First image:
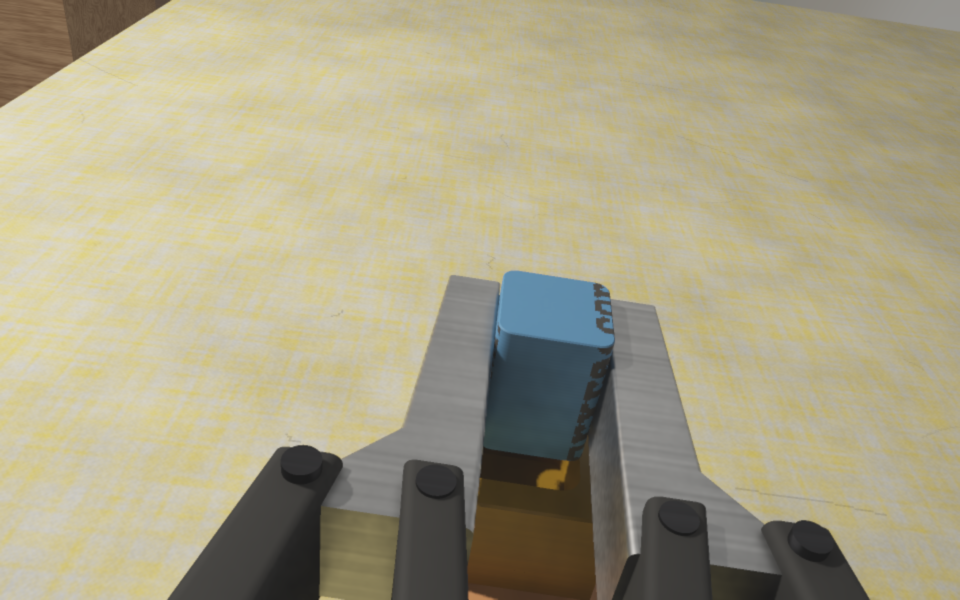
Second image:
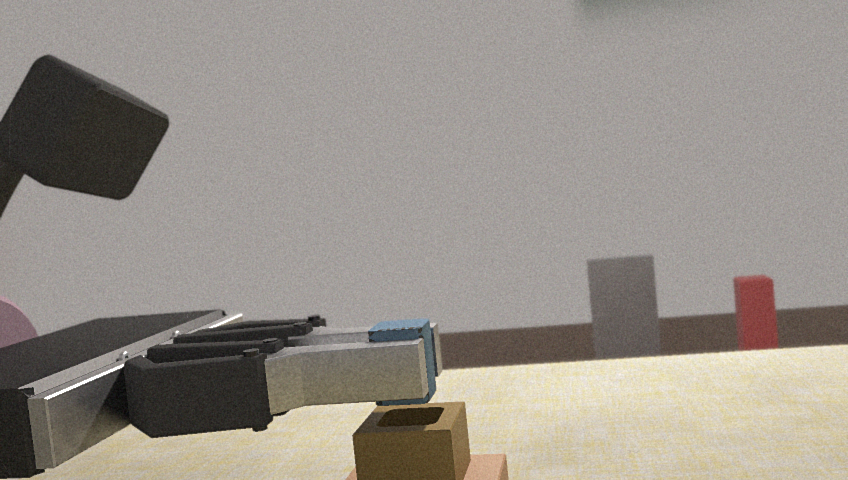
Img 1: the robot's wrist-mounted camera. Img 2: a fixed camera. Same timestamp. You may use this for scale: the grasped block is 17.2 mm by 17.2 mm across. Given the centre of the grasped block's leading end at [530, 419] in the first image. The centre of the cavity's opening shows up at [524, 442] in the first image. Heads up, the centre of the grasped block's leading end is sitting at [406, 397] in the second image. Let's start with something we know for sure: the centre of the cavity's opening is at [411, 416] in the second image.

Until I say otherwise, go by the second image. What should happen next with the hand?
It's lined up and straight, so push it straight in.
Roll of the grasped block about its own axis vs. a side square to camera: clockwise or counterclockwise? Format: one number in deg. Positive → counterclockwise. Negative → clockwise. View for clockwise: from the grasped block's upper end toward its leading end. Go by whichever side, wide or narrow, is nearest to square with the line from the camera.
-14
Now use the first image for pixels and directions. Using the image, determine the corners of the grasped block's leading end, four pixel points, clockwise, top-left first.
[484, 378], [579, 393], [582, 464], [476, 447]
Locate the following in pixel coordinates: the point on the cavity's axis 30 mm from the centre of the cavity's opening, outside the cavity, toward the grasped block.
[555, 302]
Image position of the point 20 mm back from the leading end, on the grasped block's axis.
[552, 325]
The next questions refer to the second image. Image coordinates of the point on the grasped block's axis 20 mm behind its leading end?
[400, 335]
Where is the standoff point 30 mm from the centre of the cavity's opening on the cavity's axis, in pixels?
[401, 324]
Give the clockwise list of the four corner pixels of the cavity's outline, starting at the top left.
[388, 409], [446, 406], [435, 424], [373, 427]
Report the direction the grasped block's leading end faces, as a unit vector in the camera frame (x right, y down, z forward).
[0.10, 0.99, 0.07]
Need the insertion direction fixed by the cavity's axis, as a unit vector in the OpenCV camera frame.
[0.10, 0.99, 0.07]
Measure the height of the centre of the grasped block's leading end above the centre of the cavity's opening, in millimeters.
6 mm
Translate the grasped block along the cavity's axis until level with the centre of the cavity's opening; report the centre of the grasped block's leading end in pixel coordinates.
[408, 416]
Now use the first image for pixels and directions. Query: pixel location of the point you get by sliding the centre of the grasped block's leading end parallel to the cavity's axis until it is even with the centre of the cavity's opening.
[524, 445]
